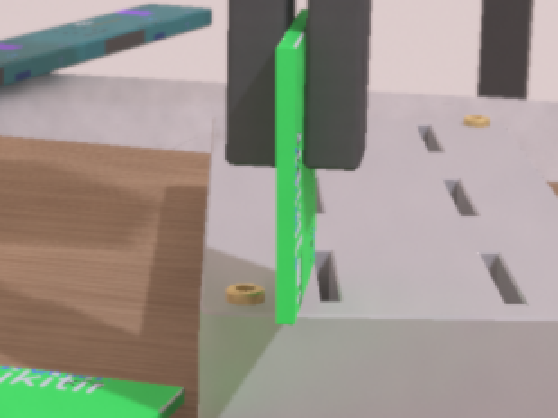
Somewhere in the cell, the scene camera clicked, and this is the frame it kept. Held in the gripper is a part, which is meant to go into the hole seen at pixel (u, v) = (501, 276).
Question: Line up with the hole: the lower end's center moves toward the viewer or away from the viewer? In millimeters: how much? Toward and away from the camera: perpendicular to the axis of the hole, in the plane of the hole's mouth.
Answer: 19 mm away
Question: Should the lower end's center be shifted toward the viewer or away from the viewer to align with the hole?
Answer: away
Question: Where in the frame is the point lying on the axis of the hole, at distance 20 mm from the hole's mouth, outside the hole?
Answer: (510,125)
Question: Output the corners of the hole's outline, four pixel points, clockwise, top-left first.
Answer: (479,251), (497,252), (525,304), (506,303)
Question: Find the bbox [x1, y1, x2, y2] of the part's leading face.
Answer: [276, 260, 315, 325]
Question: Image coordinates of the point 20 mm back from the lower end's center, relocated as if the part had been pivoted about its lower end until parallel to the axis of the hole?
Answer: (301,127)
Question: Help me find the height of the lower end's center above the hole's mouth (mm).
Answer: 2
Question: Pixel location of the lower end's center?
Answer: (296,291)
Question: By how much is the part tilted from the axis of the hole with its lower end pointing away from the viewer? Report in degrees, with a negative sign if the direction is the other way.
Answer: 2
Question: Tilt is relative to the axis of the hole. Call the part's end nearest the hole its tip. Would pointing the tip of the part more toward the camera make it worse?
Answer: No
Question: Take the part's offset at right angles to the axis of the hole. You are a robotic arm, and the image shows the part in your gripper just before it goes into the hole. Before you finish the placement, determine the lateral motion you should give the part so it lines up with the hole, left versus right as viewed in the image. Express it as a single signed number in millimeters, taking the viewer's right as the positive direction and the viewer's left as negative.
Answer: +25 mm
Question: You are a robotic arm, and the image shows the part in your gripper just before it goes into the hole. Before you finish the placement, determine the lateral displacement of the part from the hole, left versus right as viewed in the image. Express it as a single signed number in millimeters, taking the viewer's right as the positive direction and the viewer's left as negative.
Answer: -25 mm
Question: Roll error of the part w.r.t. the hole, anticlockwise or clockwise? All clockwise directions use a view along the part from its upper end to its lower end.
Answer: clockwise
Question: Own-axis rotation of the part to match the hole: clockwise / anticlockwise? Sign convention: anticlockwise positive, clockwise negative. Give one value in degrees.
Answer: 8
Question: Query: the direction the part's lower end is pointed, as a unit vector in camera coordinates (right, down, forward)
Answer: [-0.01, 0.95, 0.30]
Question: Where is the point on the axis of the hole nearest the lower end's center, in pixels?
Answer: (502,258)
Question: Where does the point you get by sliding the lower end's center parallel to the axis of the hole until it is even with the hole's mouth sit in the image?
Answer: (296,310)
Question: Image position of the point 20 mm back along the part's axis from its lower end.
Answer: (297,128)
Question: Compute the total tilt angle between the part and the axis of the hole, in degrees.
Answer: 3
